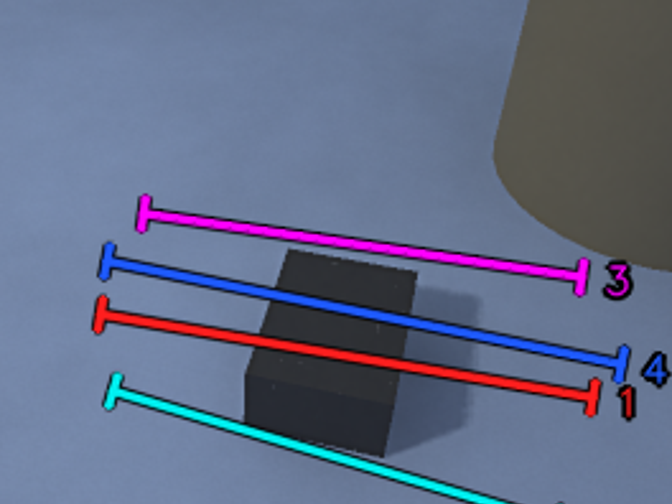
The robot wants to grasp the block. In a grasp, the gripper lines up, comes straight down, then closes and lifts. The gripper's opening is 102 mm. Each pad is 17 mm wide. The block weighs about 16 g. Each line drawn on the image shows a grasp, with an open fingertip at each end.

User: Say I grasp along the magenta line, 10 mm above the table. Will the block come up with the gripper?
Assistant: No
